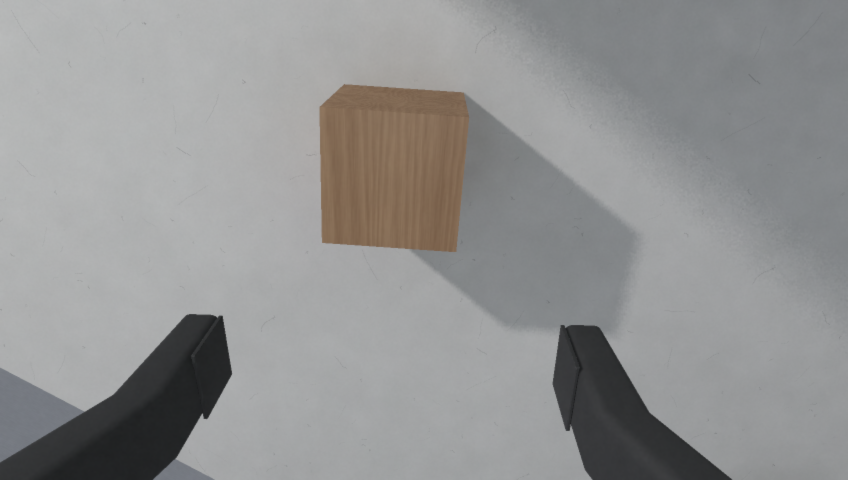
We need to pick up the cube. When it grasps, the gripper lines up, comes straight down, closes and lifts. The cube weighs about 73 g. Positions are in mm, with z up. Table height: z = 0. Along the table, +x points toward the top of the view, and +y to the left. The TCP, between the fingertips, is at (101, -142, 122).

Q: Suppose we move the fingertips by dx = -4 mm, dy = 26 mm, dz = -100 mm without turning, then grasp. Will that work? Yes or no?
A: No
